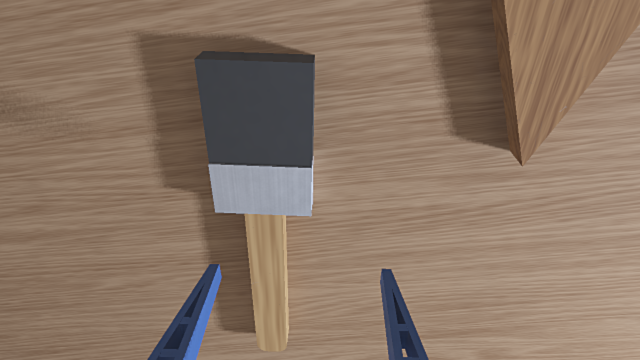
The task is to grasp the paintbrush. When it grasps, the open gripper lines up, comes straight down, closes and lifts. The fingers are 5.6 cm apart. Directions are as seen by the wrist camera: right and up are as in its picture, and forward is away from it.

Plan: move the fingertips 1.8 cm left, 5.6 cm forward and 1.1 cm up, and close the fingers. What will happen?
It's held firmly, and lifts cleanly.
